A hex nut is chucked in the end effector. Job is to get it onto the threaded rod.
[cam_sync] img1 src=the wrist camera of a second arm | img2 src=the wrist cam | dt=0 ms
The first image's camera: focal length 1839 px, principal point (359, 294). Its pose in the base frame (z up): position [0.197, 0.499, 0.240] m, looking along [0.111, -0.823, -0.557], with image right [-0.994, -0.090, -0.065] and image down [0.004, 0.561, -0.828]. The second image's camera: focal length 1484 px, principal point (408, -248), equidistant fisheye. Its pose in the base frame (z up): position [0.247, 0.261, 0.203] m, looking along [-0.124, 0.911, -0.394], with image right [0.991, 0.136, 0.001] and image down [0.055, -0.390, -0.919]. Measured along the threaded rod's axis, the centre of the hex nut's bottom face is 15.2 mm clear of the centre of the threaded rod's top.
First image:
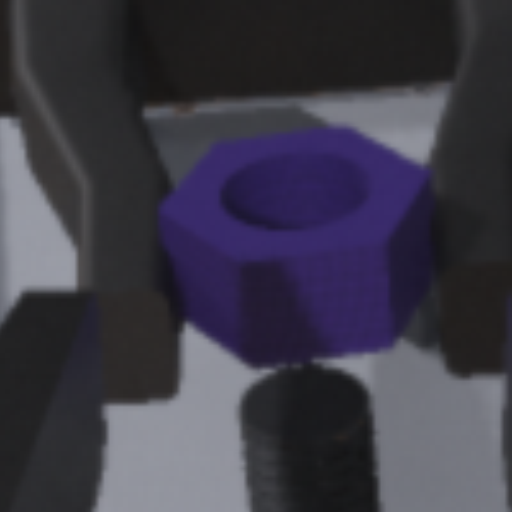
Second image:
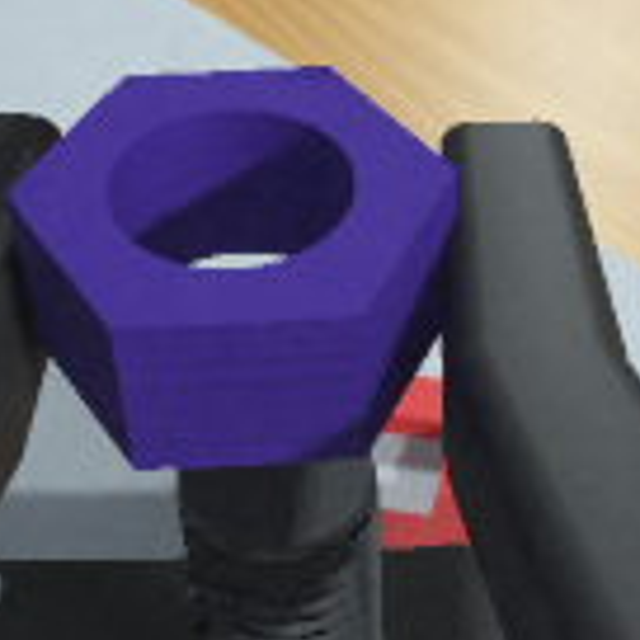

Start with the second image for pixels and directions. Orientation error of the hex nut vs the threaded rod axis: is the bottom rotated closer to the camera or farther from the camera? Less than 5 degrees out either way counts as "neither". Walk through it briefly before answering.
Bottom at (243, 329)
10 mm back along its center line: (234, 225)
If it were straight, that would be at (233, 225)
The difference has a component of 0.2 px closer to the camera
At about 9.82 px/mm, that's 0.2 / 9.82 = 0.0 mm
Its upper end leans asin(0.0 / 10) = 0° that way
Final answer: neither
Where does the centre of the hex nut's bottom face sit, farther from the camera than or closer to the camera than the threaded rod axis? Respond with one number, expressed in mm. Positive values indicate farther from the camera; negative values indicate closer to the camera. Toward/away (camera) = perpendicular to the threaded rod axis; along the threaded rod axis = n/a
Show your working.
The second image: bottom at (243, 329), threaded rod at (275, 474)
The first image: bottom at (306, 295), threaded rod at (304, 401)
Let g be the gap along the axis, d the offset away from the second image's camera, and s the offset to the right in the second image
s ≈ -1.3 mm
In the second image it looks 10.5 mm out along the axis: 0.63 g + 0.78 d + 0.01 s = 10.5
In the first image it looks 11.5 mm out along the axis: 0.8 g - 0.6 d - 0.06 s = 11.5
Solving: g = 15.2 mm, d = 1.2 mm
Final answer: +1.2
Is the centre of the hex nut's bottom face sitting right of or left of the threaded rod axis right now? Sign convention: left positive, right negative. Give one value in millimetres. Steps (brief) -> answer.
Bottom at (243, 329), threaded rod at (275, 474)
Gap along the axis ≈ 15.2 mm
Pushed straight on, it lands at (257, 464)
Its miss has a component of 17.2 px left
Scale that way ≈ 13.1 px/mm
Offset = 17.2 / 13.1 = 1.3 mm
Final answer: +1.3
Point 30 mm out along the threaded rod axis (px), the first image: (281, 176)
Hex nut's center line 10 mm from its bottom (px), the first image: (298, 218)
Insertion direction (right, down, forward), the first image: [0.07, 0.83, 0.56]
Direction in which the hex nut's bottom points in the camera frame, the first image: [0.07, 0.83, 0.56]
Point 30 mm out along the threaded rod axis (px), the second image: (250, 180)
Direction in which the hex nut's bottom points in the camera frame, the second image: [0.00, 0.92, 0.40]
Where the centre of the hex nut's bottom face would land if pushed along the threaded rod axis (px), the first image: (317, 405)
